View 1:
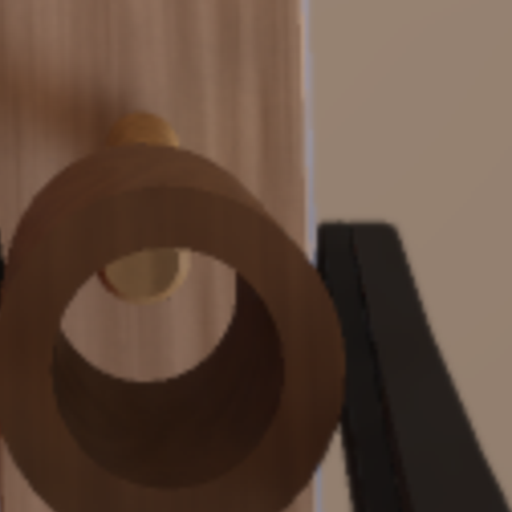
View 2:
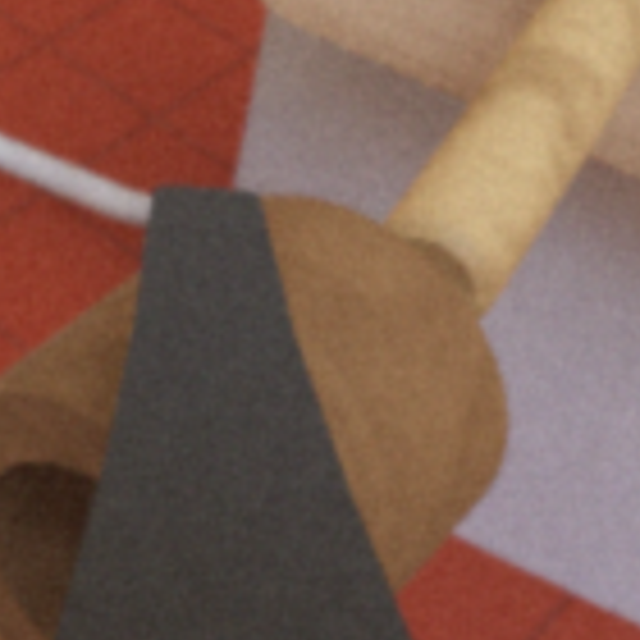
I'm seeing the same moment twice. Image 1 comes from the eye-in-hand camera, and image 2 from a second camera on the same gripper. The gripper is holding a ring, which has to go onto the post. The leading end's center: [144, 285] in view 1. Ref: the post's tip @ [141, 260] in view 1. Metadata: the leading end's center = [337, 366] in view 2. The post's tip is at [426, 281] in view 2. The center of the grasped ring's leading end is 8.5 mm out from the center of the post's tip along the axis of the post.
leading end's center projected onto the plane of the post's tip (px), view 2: [408, 268]
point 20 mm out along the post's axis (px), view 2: [245, 531]

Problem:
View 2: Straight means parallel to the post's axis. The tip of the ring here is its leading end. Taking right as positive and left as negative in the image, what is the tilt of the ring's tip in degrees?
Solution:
8.0°

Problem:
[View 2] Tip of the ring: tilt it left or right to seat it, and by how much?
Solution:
Left by 8.0°

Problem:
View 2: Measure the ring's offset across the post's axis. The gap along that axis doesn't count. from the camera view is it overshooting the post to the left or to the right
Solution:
to the left
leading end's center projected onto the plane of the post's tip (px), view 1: [144, 245]

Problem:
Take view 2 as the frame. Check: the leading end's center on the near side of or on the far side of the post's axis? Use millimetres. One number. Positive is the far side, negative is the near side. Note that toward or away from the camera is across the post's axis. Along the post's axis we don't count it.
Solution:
0
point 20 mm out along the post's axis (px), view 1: [140, 372]
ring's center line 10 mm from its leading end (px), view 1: [155, 323]

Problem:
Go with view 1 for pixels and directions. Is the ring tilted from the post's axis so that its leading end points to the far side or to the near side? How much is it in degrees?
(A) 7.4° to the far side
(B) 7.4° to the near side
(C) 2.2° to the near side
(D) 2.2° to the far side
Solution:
A

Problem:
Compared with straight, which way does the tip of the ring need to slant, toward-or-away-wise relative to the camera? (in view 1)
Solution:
Toward the camera
